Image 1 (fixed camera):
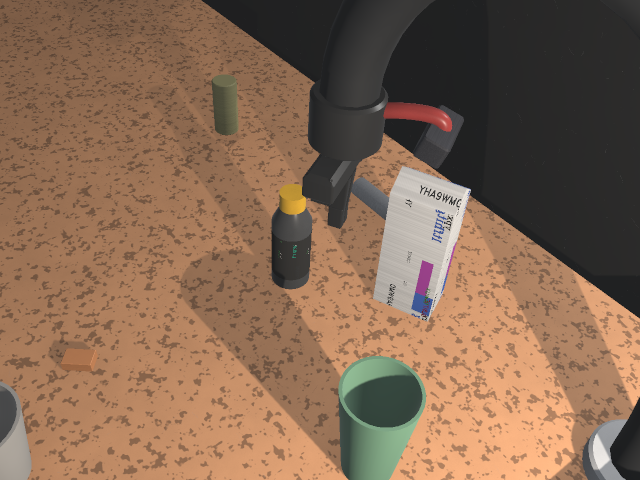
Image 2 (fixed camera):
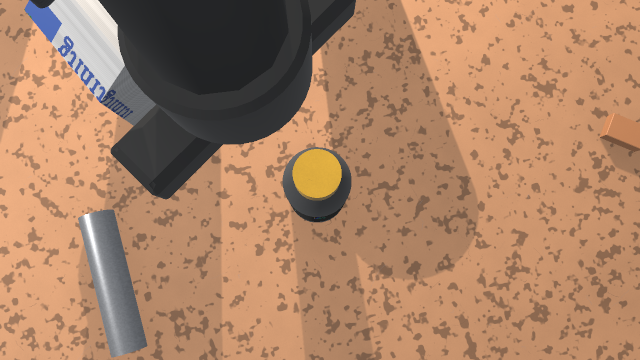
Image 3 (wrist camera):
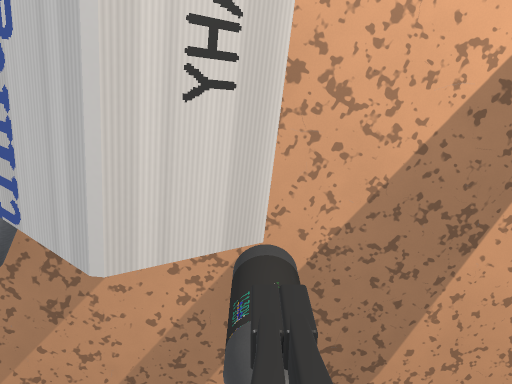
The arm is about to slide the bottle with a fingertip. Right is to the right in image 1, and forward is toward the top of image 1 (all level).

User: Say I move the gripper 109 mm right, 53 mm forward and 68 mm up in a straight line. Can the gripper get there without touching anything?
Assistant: No.
